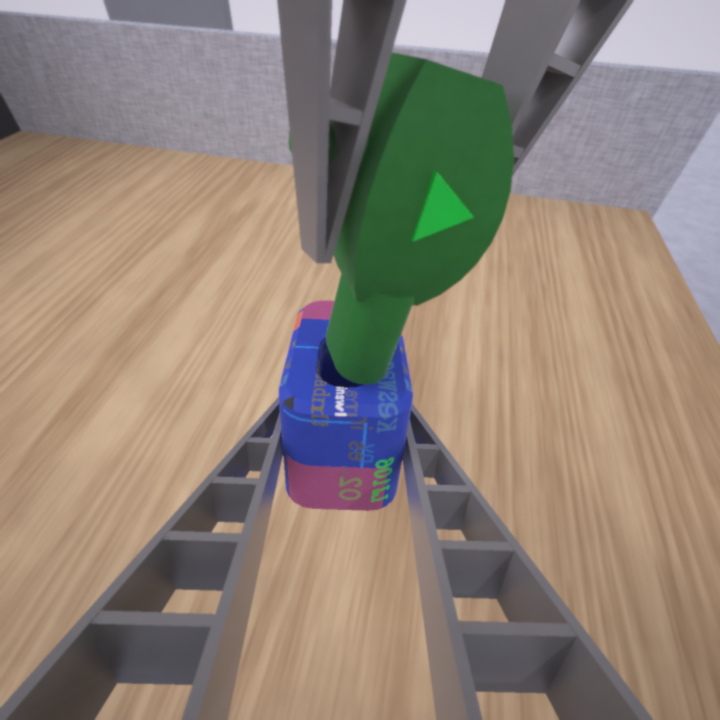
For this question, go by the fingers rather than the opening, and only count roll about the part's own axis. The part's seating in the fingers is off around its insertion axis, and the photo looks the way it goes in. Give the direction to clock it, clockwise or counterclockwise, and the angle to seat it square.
counterclockwise, 16°
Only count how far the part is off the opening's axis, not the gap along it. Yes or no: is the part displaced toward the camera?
Yes
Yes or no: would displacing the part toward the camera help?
No
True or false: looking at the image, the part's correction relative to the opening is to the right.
False
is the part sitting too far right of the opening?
yes
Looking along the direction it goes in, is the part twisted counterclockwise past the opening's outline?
Yes.
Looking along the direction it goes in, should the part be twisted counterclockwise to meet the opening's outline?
No.
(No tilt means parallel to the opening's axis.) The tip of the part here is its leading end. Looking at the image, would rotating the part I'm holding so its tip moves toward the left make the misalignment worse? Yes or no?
Yes
